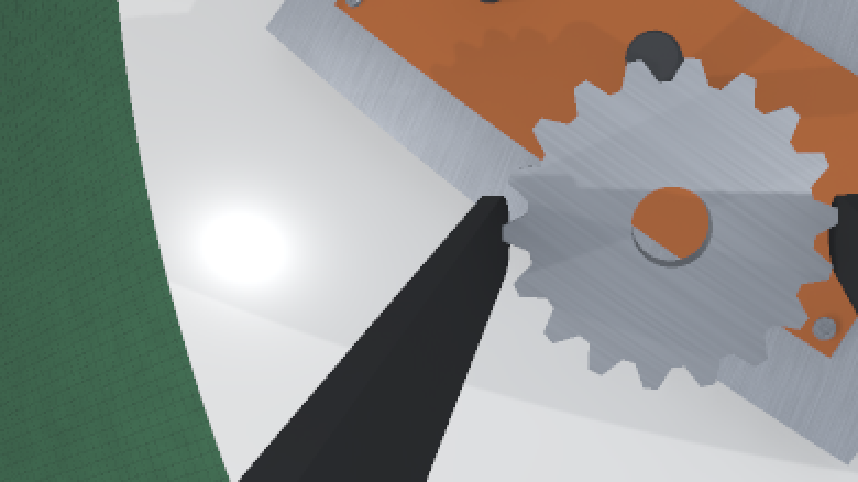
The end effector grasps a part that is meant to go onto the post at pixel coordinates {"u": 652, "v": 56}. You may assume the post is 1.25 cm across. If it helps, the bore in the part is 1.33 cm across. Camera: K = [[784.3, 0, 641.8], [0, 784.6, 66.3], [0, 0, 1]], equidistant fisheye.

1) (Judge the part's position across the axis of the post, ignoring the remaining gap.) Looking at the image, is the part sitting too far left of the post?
No

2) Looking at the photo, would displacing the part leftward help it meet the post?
Yes

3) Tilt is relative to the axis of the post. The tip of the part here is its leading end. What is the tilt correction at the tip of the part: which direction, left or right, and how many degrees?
Right, 8°

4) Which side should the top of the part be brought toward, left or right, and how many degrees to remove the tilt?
Left, 8°

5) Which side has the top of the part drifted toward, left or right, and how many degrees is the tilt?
Right, 8°

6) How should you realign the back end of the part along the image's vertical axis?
Tilt it up

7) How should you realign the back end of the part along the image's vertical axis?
Tilt it up

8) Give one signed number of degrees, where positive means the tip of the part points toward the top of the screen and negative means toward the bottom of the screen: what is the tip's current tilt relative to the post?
11

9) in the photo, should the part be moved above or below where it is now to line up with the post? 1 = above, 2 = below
1

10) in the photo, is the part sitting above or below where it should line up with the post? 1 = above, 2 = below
2

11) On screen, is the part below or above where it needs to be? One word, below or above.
below
